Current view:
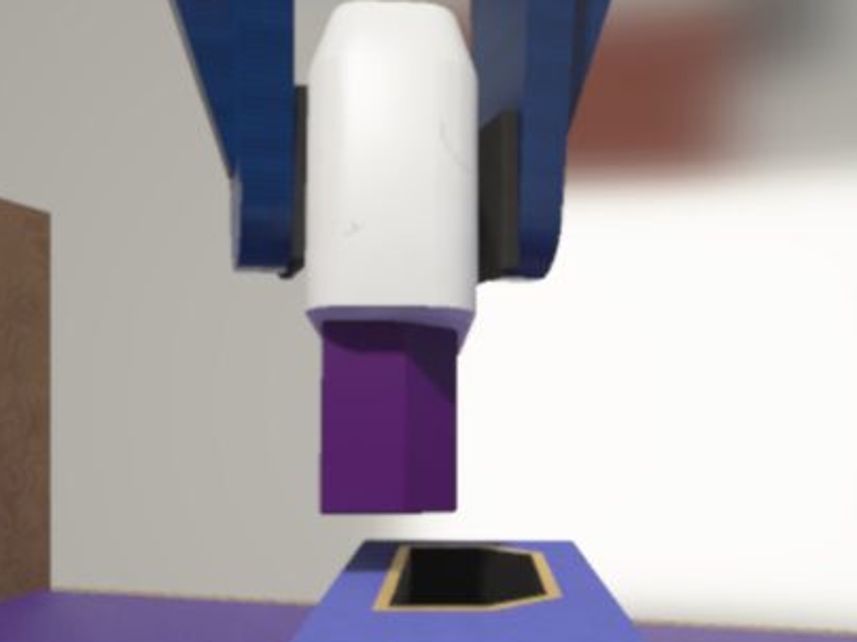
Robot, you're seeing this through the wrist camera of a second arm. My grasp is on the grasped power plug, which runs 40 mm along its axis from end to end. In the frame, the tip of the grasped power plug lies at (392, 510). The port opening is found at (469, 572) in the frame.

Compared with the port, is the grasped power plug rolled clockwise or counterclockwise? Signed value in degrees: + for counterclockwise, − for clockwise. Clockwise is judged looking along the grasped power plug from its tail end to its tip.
4
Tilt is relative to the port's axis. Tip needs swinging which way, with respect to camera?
Away from the camera.
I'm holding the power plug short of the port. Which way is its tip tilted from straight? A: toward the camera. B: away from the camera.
A
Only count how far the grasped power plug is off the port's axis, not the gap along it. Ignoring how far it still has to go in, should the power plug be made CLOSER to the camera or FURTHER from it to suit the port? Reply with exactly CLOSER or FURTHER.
CLOSER
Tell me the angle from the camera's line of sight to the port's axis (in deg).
79 deg
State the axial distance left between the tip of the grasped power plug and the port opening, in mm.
4 mm
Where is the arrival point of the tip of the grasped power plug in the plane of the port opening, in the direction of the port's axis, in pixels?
(392, 554)
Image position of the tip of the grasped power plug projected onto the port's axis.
(469, 524)
